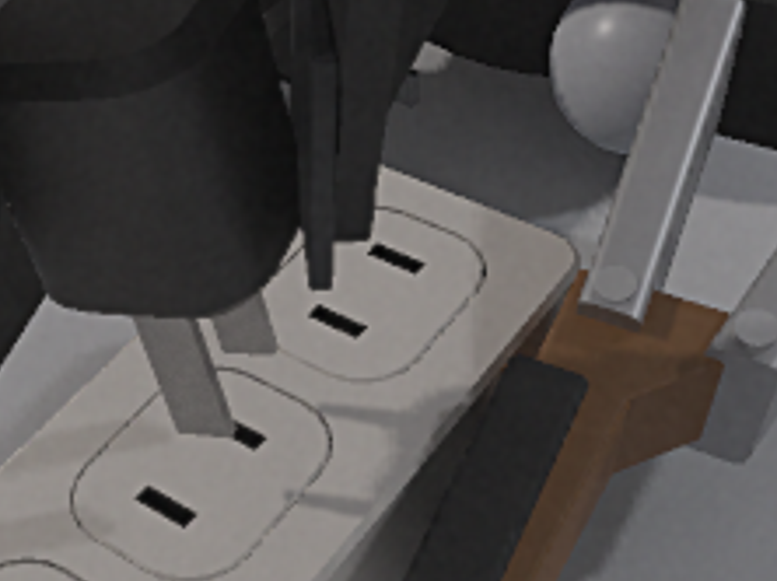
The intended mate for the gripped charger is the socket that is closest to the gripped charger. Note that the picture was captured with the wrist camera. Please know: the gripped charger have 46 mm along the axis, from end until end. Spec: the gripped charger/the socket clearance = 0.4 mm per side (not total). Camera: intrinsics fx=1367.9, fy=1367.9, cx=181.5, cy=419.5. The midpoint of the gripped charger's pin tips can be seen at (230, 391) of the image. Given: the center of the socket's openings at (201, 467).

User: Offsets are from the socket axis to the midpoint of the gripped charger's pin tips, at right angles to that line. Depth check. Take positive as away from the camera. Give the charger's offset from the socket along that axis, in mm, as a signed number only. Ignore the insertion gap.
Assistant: +3.1

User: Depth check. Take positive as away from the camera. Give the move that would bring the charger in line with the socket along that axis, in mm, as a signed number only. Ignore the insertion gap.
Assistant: -3.1

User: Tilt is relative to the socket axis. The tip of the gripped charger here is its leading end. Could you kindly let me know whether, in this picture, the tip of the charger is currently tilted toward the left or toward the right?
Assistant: The tip is tilted toward the right.

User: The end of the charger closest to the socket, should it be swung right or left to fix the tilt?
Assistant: It should be swung left.

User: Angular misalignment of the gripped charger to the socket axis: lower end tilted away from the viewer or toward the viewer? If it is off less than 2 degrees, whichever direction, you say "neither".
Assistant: toward

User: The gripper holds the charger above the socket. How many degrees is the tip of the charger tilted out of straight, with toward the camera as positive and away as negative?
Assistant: +8°

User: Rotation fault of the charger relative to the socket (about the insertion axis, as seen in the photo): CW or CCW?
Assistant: CCW

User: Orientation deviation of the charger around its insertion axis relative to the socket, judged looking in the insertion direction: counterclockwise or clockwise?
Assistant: counterclockwise

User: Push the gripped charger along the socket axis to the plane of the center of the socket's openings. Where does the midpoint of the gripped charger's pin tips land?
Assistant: (236, 441)

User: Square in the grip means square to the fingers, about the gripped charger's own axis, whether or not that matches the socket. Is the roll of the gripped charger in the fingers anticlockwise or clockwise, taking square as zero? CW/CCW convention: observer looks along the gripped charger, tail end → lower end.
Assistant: clockwise

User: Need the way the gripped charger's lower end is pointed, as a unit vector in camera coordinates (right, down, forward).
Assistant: [0.28, 0.71, 0.65]
